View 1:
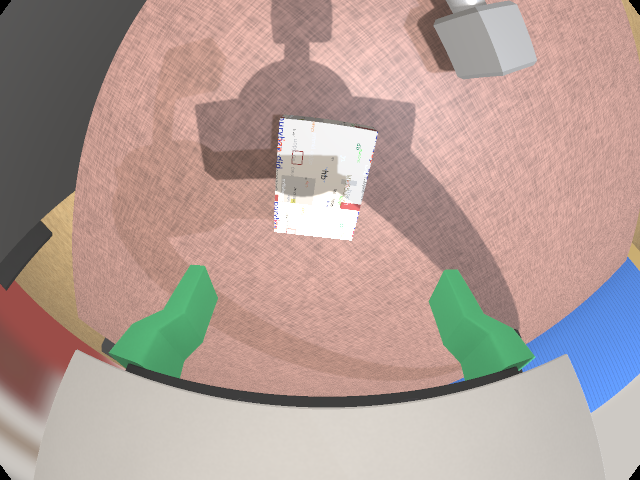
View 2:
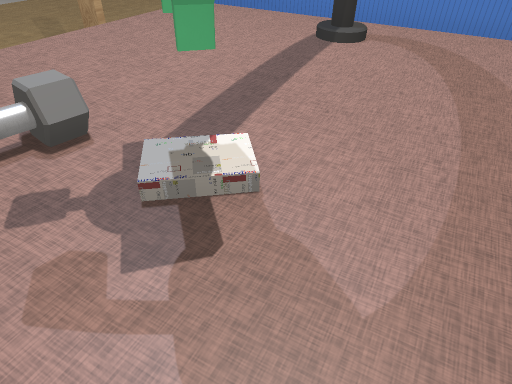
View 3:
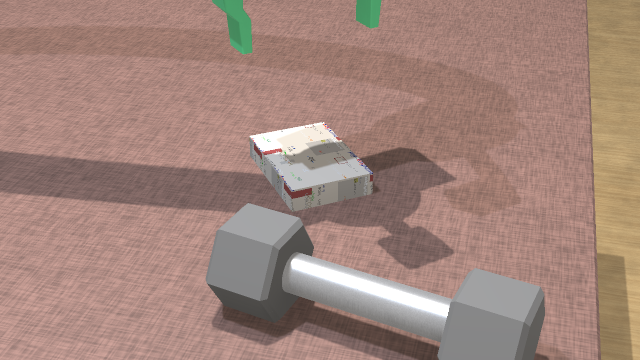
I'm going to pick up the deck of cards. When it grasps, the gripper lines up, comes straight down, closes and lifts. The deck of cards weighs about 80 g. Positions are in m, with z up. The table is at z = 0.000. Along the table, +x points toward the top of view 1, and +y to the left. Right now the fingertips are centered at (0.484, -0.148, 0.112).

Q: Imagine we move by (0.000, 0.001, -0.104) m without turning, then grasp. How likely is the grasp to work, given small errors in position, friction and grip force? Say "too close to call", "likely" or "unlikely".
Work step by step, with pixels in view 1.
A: Open fingertips: (261, 179) and (384, 182)
Their height above the table: 0.009 m
Way in: clear.
The fingers overlap it by 0.009 m from their tips.
Width at the pads: 0.064 m
Once gripped, the pads press on it about 5° from head-on.
Weight: about 80 g
Center of mass: (320, 180), 0.001 m horizontally from the middle of where it's gripped
The pads can hold that.
Answer: likely
